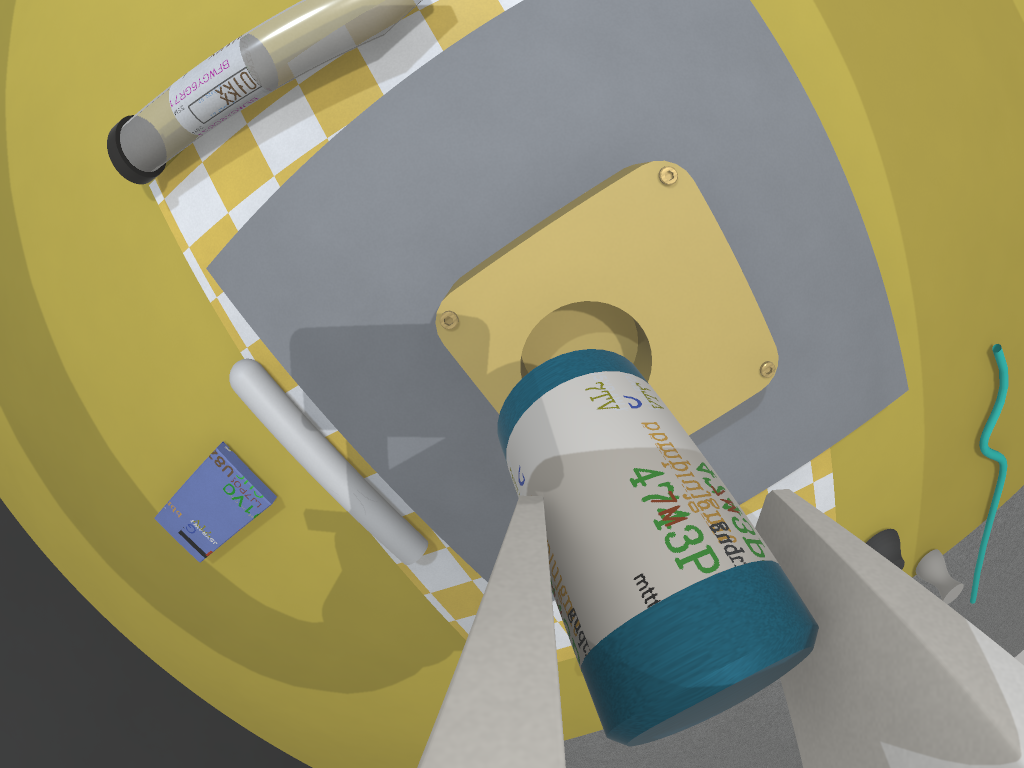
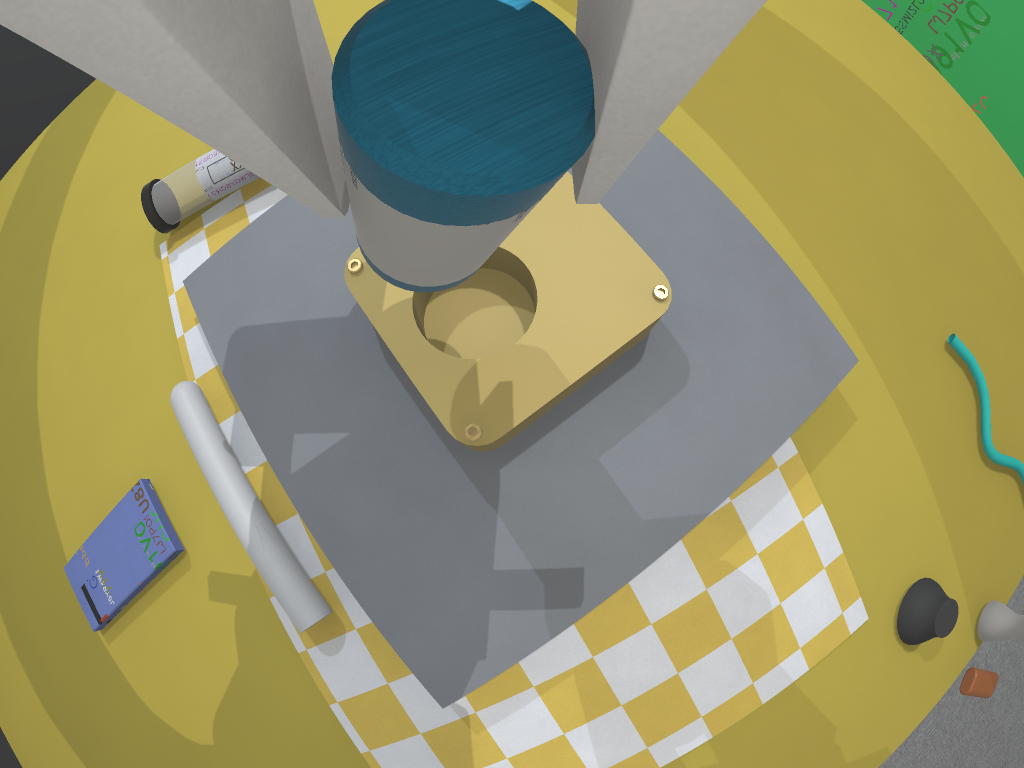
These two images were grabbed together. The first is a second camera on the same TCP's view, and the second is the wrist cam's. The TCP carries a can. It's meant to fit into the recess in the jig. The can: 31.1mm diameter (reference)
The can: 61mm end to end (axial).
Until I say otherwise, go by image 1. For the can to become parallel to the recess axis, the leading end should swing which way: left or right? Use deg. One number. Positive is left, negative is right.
-11
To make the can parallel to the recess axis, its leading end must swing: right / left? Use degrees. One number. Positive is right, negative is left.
11
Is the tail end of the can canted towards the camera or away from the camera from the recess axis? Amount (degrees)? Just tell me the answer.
17 degrees away
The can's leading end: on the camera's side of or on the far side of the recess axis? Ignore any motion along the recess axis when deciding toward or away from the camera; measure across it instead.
camera's side
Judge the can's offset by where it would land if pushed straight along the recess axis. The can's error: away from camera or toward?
Toward the camera.
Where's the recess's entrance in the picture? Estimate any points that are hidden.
(587, 366)
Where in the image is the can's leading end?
(570, 410)
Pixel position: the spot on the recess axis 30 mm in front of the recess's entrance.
(604, 417)
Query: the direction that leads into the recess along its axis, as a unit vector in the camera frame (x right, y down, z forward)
[0.01, -0.42, 0.91]
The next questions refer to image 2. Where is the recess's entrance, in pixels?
(474, 298)
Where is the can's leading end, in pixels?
(425, 227)
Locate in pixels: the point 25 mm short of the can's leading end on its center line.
(437, 185)
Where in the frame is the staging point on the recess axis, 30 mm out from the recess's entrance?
(461, 249)
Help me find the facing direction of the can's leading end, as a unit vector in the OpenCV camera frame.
[-0.26, -0.04, 0.96]
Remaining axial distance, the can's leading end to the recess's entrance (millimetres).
34.4 mm
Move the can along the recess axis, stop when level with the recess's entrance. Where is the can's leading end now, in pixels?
(447, 287)
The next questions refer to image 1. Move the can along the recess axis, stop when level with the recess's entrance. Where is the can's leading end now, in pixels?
(558, 352)
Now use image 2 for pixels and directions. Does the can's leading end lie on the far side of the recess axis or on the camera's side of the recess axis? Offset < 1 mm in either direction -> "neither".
far side
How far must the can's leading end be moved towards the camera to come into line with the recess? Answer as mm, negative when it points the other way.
6.0
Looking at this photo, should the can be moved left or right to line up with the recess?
It should be moved right.
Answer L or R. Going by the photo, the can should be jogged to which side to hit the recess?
R
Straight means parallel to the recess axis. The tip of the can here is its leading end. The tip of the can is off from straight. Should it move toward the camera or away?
toward
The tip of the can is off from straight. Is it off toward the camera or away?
away
